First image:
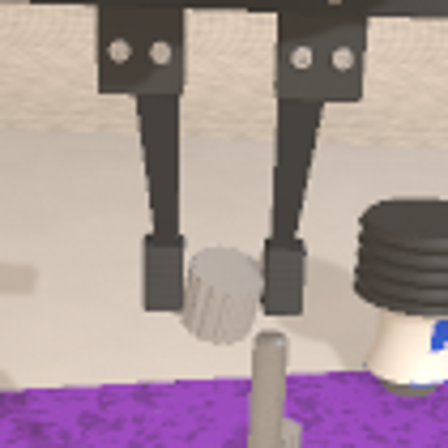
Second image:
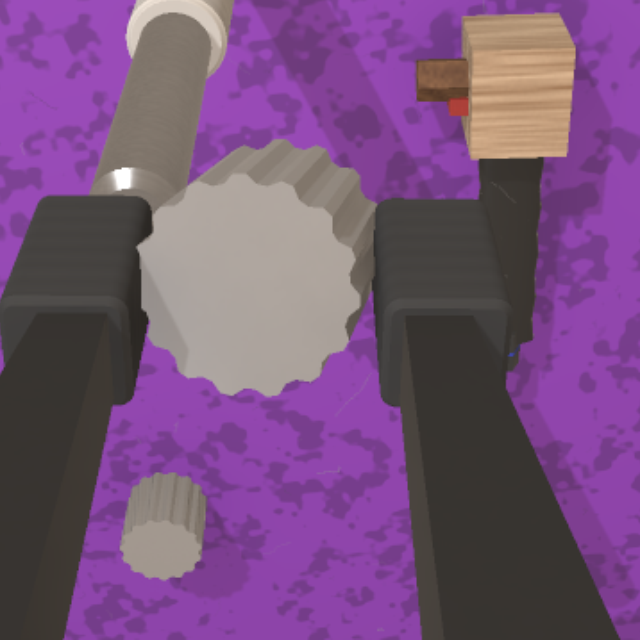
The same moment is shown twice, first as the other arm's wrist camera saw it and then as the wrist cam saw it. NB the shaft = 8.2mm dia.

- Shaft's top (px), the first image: (271,334)
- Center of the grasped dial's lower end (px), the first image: (215,320)
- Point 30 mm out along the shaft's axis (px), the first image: (278,206)
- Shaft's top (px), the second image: (132,216)
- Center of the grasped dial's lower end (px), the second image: (284,238)
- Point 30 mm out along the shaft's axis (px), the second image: (74,447)
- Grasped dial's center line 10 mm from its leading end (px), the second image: (258,270)
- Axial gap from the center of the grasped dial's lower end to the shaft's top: 3.0 mm
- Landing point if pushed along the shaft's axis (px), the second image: (284,220)
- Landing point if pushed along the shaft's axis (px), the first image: (214,332)
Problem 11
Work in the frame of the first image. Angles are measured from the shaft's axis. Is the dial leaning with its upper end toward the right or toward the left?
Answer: Its upper end is leaning toward the right.
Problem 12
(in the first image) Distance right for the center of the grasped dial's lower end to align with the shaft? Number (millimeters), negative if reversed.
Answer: +13.0
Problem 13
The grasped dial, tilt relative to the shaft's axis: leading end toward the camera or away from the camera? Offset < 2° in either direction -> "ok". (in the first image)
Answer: Away
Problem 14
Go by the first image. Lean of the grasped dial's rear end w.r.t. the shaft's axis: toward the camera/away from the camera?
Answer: Toward
